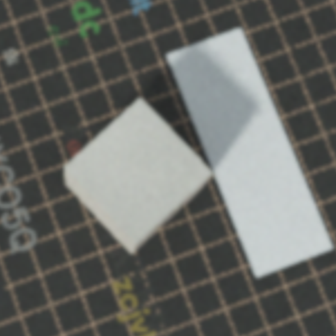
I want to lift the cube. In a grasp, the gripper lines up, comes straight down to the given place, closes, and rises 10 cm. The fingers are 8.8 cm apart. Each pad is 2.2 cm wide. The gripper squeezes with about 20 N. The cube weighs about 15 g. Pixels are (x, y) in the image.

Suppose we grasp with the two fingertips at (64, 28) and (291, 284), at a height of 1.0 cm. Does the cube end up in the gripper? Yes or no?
Yes
